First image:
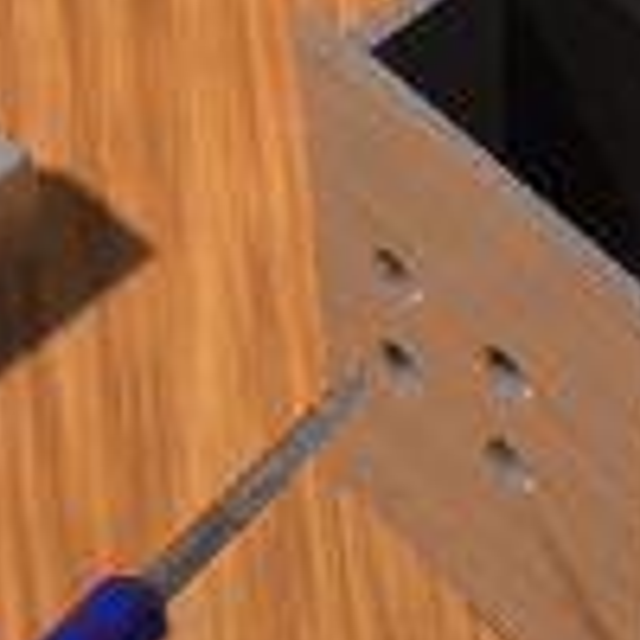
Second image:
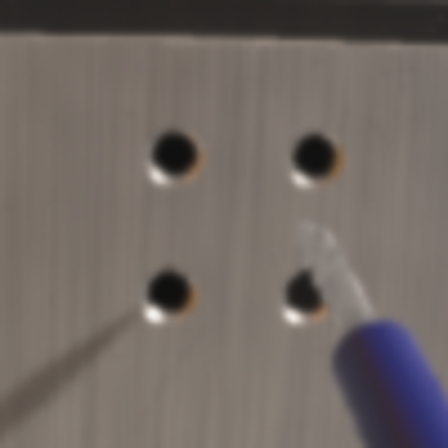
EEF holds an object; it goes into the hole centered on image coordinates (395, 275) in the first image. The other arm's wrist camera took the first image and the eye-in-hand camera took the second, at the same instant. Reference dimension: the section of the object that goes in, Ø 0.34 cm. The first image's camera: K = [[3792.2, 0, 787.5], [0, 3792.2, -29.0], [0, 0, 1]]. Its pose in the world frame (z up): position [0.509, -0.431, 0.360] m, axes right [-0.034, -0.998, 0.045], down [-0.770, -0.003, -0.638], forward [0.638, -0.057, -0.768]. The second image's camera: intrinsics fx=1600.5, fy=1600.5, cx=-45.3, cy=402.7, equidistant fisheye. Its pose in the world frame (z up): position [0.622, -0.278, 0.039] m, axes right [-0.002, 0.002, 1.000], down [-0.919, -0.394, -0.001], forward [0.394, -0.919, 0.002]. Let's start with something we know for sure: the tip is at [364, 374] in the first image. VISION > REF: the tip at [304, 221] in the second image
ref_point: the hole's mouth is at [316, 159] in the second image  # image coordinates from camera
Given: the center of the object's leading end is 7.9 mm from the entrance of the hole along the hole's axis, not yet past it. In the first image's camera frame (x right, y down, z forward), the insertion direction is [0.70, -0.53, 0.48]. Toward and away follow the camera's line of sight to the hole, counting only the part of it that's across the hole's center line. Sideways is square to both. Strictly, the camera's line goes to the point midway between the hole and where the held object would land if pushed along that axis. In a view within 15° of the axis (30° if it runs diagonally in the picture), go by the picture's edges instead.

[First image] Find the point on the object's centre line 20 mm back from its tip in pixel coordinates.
[215, 526]

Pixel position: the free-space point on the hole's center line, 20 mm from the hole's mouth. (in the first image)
[225, 404]

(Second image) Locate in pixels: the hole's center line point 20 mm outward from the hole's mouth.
[364, 204]

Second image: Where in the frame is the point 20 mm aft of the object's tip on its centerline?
[348, 308]

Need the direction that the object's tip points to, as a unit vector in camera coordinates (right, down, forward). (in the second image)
[0.00, -0.48, 0.88]

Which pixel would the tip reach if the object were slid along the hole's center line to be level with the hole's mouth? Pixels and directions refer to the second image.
[288, 202]

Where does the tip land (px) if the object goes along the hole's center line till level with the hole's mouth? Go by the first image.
[430, 323]

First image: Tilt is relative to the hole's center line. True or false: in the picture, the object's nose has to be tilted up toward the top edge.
False

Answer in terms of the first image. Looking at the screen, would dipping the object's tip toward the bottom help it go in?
Yes

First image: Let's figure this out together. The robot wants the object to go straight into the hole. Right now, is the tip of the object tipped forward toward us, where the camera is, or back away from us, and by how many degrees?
Back away from us, 3.8 degrees.

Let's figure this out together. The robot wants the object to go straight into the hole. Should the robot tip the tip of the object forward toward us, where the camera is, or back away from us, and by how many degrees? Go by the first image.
Forward toward us, 3.8 degrees.

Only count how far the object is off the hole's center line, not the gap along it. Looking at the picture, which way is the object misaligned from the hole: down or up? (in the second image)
Down
